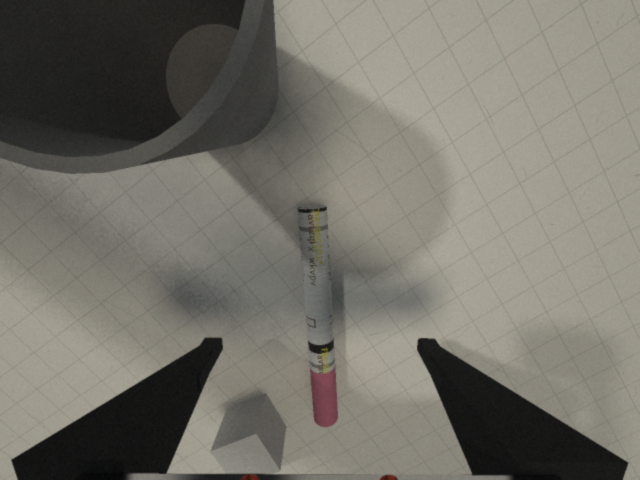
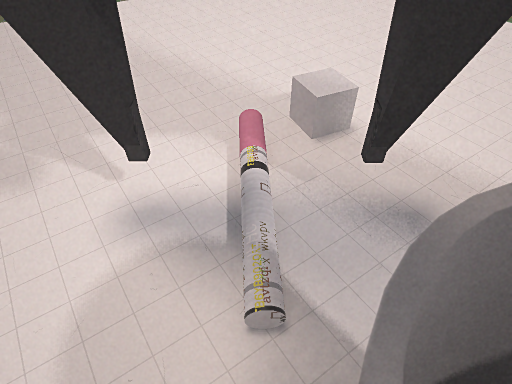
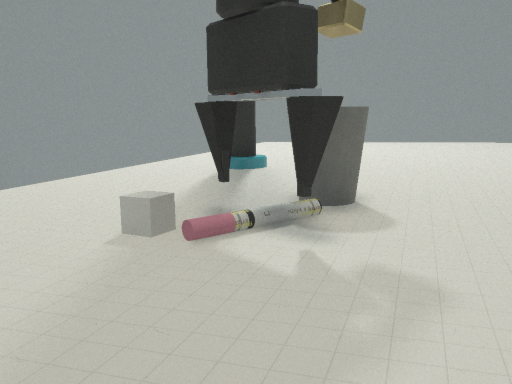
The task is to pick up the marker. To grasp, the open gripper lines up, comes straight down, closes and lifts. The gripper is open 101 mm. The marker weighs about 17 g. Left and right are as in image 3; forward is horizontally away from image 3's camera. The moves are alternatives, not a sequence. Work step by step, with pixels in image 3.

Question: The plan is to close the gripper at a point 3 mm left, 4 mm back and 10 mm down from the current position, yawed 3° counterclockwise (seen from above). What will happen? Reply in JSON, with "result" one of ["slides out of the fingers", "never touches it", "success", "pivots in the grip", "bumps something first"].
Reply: Open fingertips: (221, 193) and (298, 209)
Their height above the table: 23 mm
Way in: clear.
Between the pads: nothing. They close 7 mm short of it.
Answer: {"result": "never touches it"}

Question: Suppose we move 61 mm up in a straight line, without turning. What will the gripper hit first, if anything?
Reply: Path of the gripper's tip: (259, 188) to (258, 113)
Height above the table: 33 mm to 94 mm
Nothing is in the way.
Answer: Nothing

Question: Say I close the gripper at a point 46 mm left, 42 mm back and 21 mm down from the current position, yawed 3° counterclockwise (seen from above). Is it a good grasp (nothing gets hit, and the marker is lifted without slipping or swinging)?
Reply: Open fingertips: (167, 214) and (240, 236)
Their height above the table: 12 mm
Way in: a finger hits the cube at (158, 192).
Answer: No

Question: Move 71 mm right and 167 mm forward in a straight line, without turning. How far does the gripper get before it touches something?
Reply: Path of the gripper's tip: (259, 188) to (319, 166)
Height above the table: 33 mm to 33 mm
After 125 mm, a finger hits the cup at (350, 106).
Answer: About 125 mm
